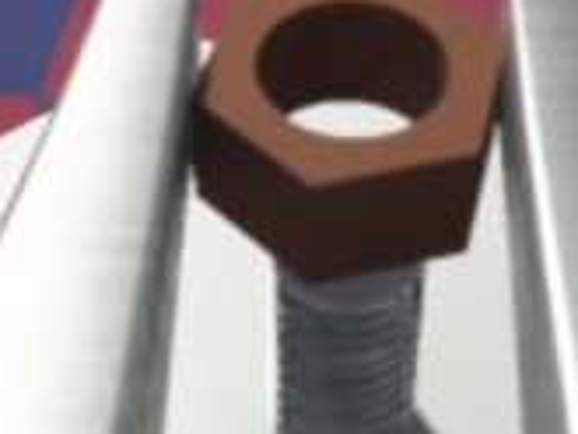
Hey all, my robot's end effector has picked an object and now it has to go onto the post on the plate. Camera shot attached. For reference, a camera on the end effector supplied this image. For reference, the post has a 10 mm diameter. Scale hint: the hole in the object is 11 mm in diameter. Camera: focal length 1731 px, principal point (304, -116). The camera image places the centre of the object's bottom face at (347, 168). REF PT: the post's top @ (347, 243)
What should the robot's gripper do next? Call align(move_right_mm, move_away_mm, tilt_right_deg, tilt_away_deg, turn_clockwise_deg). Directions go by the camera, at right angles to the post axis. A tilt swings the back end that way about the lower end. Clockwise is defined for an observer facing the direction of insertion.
align(0.2, -0.1, 0, 0, 0)
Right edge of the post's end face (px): (425, 247)
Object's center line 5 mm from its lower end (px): (350, 109)
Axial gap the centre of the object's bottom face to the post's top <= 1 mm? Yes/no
No
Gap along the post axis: 6.6 mm
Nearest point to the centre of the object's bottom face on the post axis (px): (350, 170)
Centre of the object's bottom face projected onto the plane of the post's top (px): (344, 241)
